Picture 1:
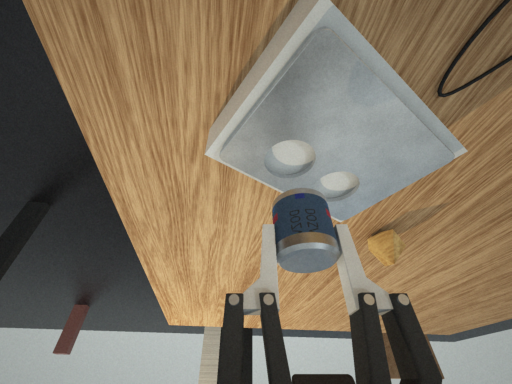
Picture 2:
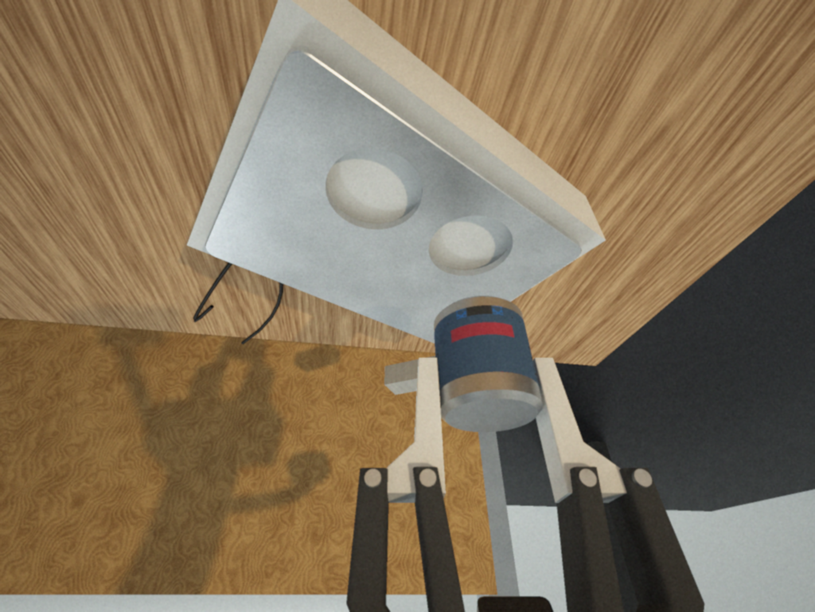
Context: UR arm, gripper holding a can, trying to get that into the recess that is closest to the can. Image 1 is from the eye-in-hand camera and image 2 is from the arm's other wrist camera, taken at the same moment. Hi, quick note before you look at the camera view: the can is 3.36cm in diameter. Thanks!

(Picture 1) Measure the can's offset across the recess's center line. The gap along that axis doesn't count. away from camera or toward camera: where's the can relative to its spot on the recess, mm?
away from camera, 1.0 mm
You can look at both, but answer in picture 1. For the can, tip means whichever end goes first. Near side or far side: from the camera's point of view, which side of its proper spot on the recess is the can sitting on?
Far side
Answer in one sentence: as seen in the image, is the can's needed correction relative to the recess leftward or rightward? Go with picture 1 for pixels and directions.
Its needed correction is leftward.
